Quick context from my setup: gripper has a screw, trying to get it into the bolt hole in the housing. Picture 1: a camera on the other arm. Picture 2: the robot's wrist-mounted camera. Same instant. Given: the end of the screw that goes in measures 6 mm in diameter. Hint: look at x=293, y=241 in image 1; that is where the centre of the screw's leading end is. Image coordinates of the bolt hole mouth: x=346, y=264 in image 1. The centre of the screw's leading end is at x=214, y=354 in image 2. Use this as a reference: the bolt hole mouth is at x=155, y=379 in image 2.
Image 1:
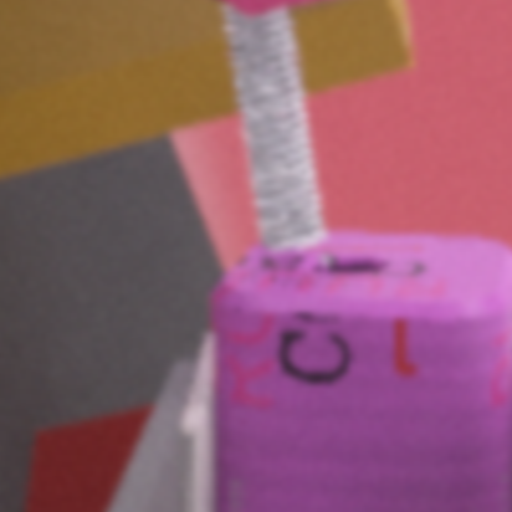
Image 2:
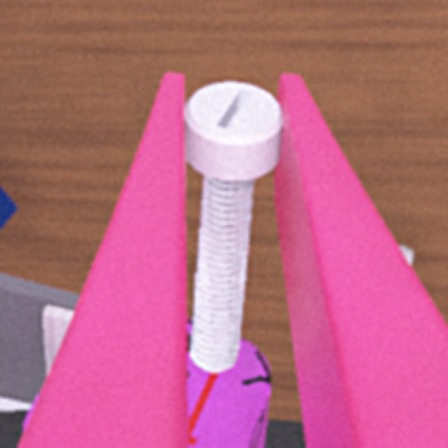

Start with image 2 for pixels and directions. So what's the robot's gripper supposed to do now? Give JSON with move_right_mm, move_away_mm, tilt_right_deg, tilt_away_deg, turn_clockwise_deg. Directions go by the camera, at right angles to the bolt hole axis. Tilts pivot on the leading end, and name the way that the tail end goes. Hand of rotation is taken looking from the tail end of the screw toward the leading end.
{"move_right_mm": -7.1, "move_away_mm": -3.4, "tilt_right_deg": -1, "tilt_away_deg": -9, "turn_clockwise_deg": 0}
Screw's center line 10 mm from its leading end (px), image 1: x=275, y=132
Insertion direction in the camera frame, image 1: [0.00, 0.99, 0.12]
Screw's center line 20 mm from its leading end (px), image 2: x=224, y=226
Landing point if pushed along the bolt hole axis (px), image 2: x=214, y=357
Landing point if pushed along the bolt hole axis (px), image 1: x=293, y=247

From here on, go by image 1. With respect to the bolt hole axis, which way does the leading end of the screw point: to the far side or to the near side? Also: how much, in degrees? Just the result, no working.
Far side, 1°
